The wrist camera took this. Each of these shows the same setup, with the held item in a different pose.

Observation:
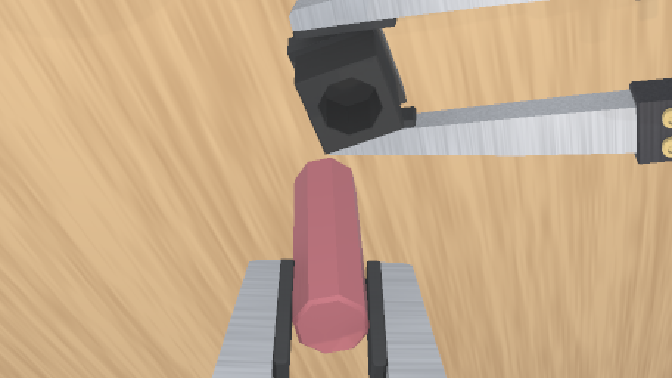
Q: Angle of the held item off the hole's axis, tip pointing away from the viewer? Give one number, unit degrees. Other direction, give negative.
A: 1
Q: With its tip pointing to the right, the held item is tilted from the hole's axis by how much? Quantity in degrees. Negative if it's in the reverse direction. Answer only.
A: -1
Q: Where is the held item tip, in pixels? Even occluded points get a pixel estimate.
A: x=325, y=182

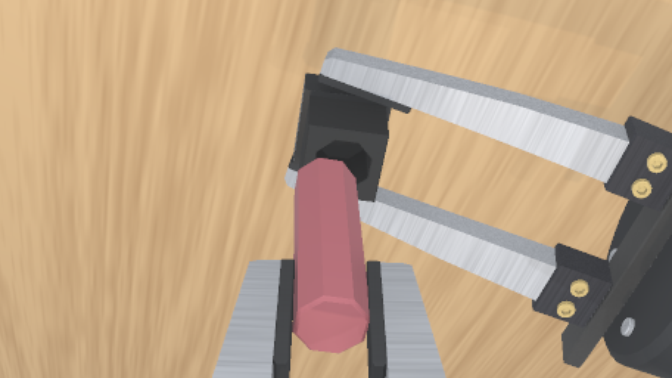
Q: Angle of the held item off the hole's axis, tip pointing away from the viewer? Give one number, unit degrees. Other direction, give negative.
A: 2
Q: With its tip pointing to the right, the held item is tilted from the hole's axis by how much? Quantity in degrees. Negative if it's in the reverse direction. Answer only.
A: -2
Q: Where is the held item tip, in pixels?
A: x=324, y=182

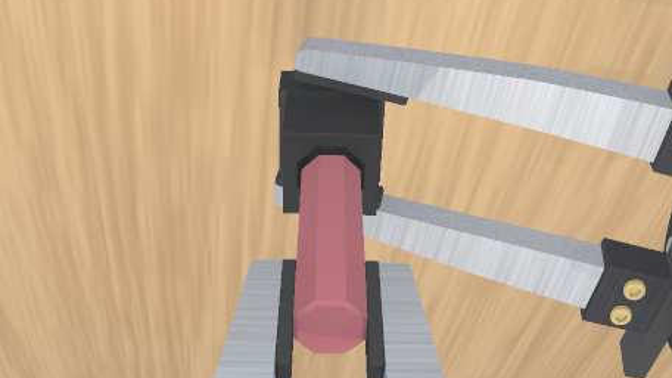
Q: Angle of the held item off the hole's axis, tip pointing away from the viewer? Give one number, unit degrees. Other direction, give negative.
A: 0
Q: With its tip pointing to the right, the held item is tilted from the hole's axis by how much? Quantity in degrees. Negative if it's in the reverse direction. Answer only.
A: 0
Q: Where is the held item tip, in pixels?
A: x=330, y=178

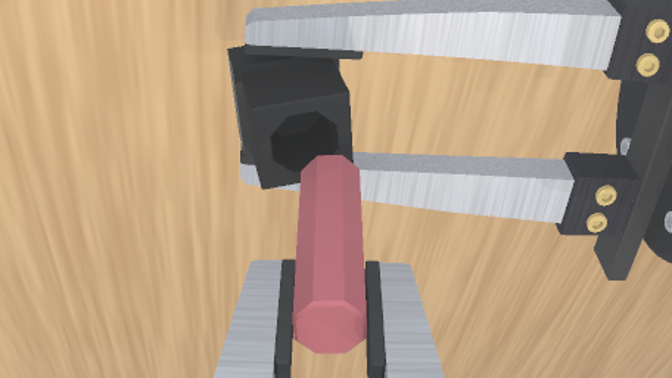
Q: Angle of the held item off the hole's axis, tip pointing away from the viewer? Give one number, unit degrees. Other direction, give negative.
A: 6
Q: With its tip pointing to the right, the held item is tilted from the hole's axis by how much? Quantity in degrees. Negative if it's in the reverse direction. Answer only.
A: 12
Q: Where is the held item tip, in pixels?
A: x=330, y=178

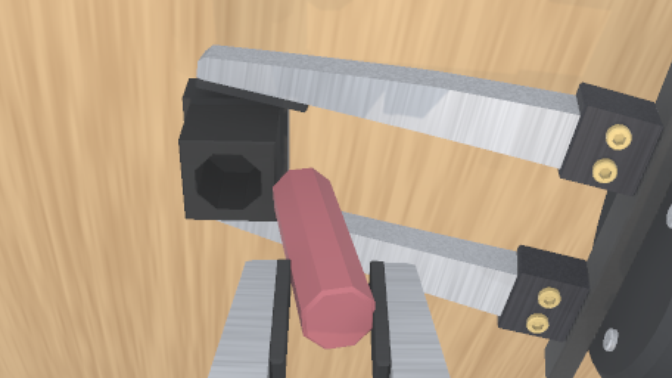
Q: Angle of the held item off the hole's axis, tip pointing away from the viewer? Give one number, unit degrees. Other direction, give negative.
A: 8
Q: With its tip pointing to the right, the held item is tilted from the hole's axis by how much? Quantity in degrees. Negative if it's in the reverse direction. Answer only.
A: -9
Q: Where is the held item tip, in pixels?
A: x=301, y=193

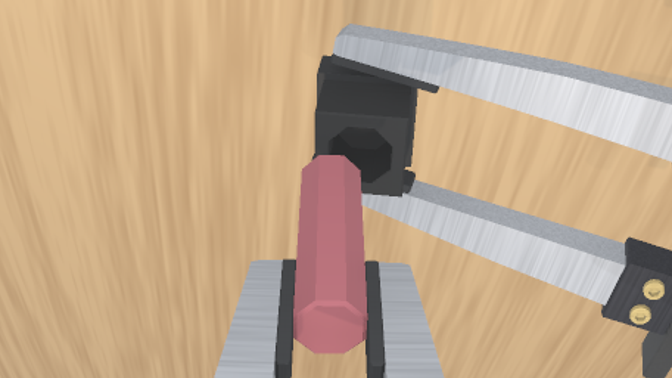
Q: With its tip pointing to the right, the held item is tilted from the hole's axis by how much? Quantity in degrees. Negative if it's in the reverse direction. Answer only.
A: -7
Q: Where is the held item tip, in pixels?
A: x=330, y=178

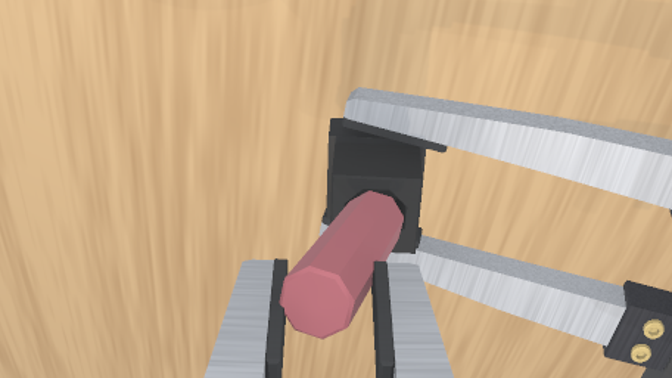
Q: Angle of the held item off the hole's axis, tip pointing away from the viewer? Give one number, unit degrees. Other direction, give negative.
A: 15
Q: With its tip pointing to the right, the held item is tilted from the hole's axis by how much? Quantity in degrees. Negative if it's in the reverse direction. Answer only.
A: 12
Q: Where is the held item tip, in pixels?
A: x=374, y=219

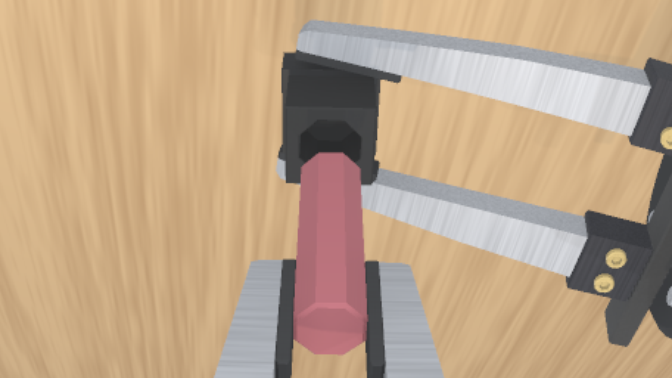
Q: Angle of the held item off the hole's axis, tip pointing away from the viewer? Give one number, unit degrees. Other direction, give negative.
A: -1
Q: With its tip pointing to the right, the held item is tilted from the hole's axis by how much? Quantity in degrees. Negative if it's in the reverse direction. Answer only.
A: 0
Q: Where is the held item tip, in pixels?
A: x=330, y=175
